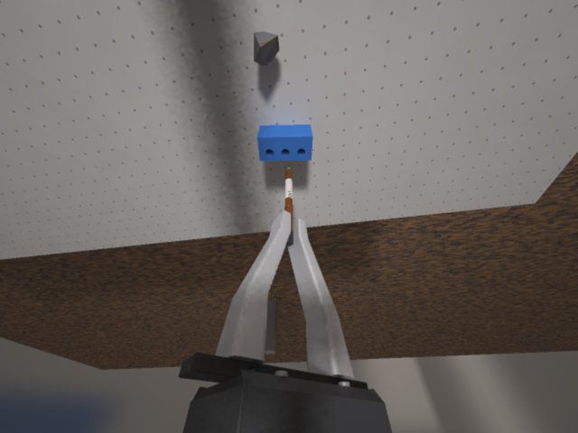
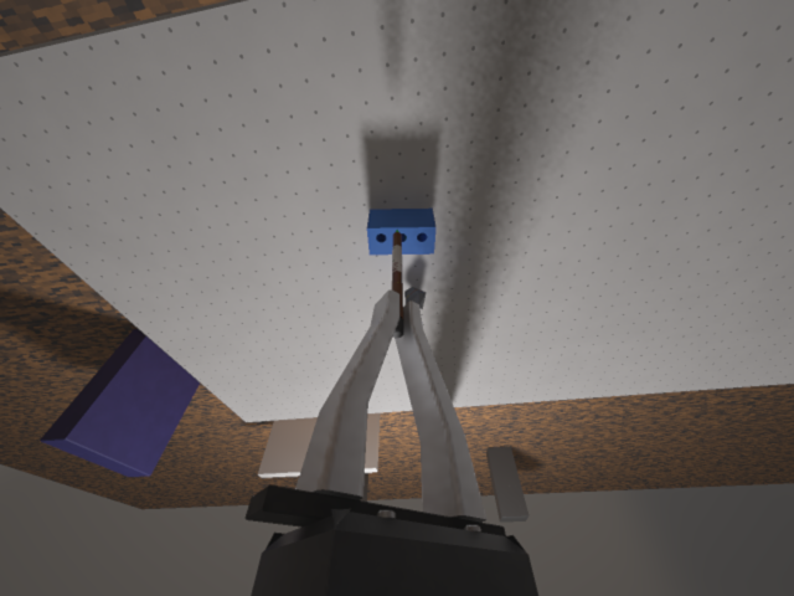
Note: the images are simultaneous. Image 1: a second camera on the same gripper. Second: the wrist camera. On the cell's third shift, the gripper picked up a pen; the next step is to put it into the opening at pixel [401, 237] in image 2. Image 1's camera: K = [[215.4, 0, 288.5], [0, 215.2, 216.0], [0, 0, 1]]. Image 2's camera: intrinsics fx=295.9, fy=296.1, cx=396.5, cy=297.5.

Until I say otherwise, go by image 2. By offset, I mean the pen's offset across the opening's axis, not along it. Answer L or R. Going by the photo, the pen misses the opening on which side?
L

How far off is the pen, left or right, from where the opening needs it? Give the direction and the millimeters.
3.6 mm left

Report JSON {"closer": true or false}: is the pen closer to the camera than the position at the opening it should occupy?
{"closer": true}

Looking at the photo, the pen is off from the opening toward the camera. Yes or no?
Yes

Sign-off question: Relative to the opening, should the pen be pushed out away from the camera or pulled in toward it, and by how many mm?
Out away from the camera, 13.1 mm
